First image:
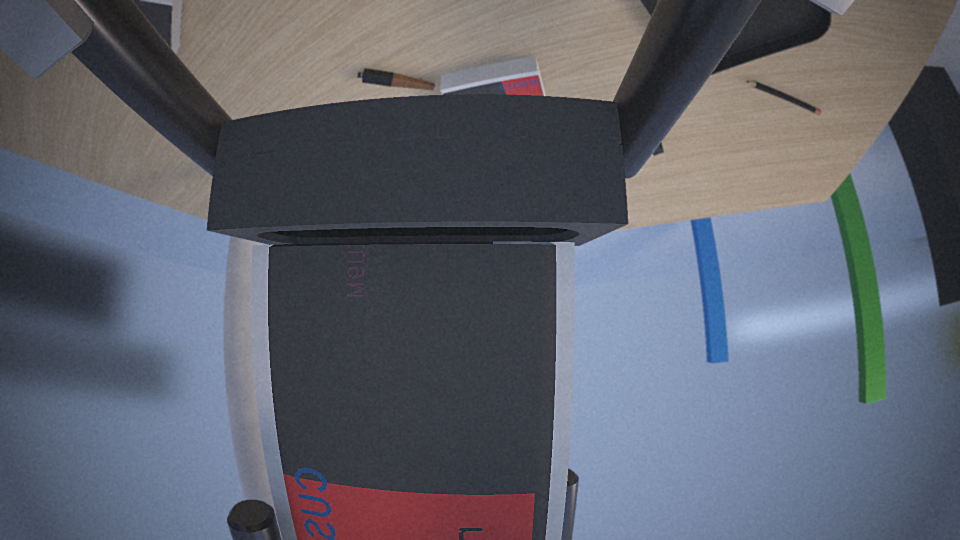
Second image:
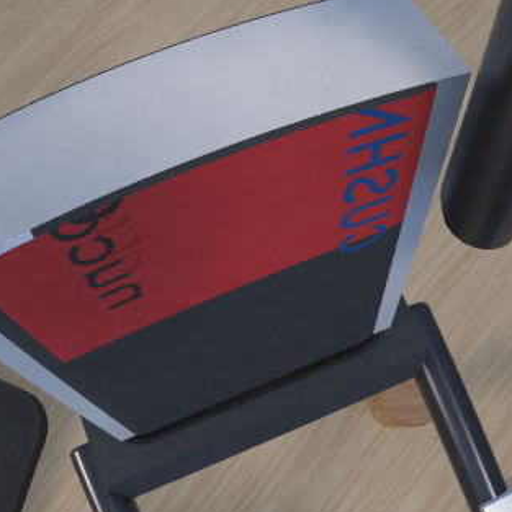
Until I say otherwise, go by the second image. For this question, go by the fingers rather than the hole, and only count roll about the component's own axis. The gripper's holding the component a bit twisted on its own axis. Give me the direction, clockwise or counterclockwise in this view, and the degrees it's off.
Counterclockwise, 23°
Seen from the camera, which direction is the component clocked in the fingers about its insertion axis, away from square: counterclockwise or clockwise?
counterclockwise
